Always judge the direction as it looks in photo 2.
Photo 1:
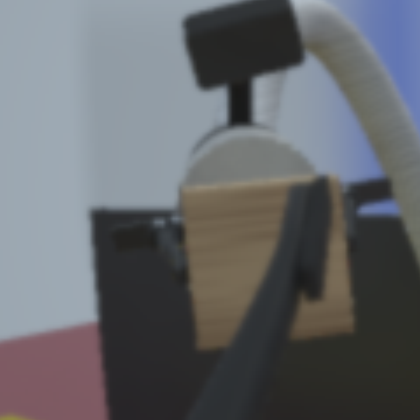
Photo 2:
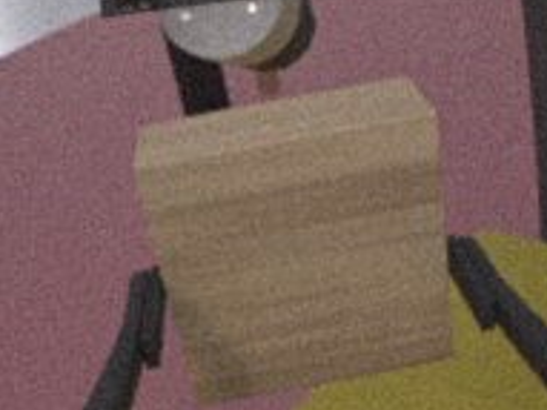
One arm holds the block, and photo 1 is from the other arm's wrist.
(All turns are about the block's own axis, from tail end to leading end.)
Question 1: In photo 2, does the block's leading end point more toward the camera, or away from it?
away

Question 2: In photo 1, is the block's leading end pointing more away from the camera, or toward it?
toward

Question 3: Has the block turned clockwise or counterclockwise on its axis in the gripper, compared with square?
counterclockwise
